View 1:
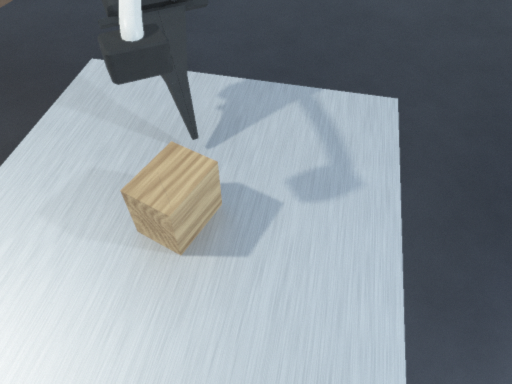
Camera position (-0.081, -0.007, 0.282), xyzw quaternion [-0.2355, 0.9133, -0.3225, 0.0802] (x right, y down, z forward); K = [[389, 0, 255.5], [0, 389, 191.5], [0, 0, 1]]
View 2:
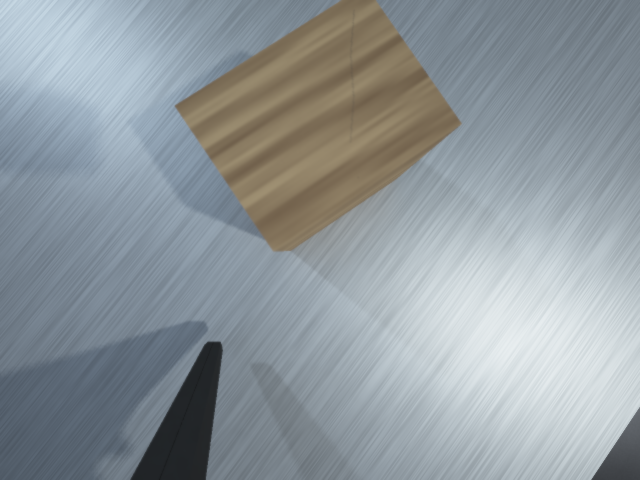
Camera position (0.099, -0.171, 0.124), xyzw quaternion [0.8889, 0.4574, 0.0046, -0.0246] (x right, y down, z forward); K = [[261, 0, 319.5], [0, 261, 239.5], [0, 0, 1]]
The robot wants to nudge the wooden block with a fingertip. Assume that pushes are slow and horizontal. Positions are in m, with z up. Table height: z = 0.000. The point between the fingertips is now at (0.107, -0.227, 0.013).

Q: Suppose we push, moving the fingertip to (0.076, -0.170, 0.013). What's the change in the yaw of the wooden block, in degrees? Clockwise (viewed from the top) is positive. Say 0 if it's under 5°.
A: 0

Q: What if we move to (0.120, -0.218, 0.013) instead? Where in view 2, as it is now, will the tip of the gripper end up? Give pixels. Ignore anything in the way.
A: (250, 355)

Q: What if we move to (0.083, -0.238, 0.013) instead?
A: (158, 311)
